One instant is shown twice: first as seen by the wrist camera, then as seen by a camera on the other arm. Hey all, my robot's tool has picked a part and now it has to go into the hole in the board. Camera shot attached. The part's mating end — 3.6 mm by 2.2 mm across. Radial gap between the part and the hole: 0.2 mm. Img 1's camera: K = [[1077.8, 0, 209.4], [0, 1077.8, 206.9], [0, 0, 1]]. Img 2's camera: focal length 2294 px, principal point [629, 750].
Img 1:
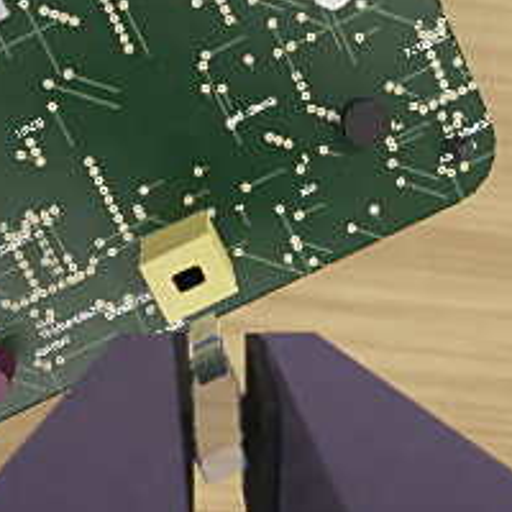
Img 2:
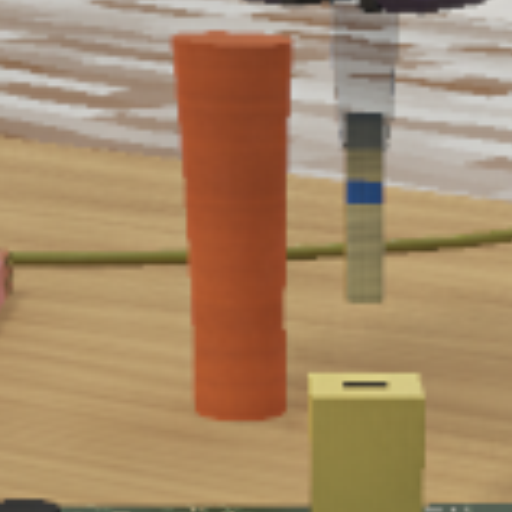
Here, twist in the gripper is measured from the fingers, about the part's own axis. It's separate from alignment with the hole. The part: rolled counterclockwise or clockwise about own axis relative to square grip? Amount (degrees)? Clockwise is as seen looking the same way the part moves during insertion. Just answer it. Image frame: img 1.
27 deg counterclockwise
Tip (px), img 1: [204, 323]
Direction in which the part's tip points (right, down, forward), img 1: [-0.04, -0.21, 0.98]
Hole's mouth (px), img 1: [188, 279]
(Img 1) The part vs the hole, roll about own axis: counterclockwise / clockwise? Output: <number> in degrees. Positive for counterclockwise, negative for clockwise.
0
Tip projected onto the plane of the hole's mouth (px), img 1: [202, 307]
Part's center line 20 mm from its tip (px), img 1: [212, 381]
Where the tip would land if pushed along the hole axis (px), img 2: [364, 373]
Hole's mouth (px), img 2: [365, 385]
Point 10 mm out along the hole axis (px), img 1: [191, 300]
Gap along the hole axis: 7.1 mm
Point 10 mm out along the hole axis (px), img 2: [365, 279]
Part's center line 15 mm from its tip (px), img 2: [364, 138]
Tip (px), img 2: [364, 300]
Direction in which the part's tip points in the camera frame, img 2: [-0.05, 0.92, 0.39]
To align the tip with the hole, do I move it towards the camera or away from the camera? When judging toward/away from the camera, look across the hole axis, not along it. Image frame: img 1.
Towards
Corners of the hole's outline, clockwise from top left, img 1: [171, 277], [198, 263], [206, 281], [179, 294]
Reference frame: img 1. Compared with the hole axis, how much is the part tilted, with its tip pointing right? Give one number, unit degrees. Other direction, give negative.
0
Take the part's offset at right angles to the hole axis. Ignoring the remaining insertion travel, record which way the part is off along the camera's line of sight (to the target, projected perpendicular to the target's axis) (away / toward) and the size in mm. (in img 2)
Away, 4.4 mm
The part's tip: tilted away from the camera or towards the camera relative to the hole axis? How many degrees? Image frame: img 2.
0 deg
